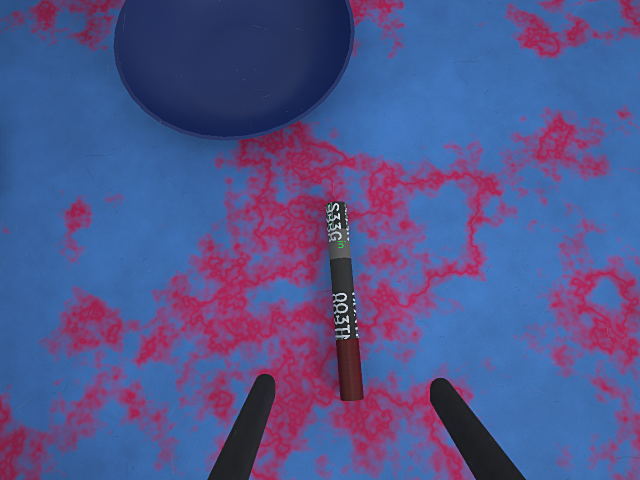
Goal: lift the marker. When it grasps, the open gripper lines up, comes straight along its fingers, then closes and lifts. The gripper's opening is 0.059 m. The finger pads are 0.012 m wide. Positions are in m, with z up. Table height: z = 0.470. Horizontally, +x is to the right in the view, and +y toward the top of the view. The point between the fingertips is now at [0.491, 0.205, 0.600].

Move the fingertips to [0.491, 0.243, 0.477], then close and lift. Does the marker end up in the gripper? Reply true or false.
true

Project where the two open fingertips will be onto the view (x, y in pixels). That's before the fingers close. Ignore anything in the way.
[299, 307] and [381, 309]

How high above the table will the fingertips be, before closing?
0.007 m

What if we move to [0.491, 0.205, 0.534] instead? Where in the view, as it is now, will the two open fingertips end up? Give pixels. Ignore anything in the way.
[291, 369] and [397, 372]

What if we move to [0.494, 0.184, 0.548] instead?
[294, 416] and [410, 419]

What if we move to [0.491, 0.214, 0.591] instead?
[279, 362] and [422, 365]

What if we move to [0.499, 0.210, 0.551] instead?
[303, 362] and [418, 365]

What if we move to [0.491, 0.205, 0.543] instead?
[289, 371] and [400, 373]

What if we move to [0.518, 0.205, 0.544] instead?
[340, 371] and [452, 374]
